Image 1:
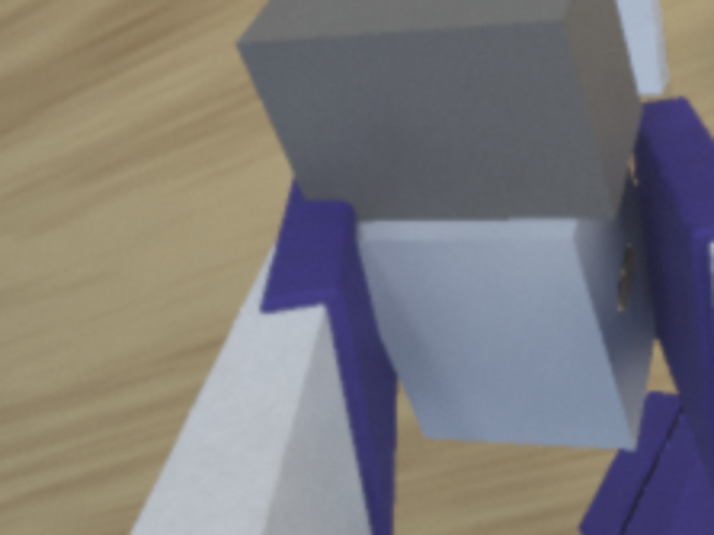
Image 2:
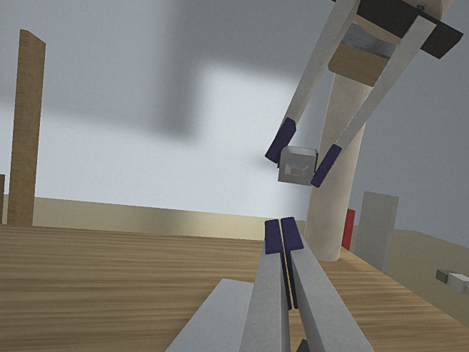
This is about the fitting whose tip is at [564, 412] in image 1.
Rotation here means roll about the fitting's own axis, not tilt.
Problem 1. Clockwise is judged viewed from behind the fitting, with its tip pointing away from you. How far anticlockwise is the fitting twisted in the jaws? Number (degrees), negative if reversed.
-21
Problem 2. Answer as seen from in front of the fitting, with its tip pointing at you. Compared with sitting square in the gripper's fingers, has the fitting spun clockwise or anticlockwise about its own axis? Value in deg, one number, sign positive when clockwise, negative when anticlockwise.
-21
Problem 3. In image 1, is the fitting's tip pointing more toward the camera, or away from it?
away
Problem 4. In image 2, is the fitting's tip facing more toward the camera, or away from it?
toward
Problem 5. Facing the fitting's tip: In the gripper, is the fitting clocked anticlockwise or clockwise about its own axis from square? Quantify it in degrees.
21° anticlockwise
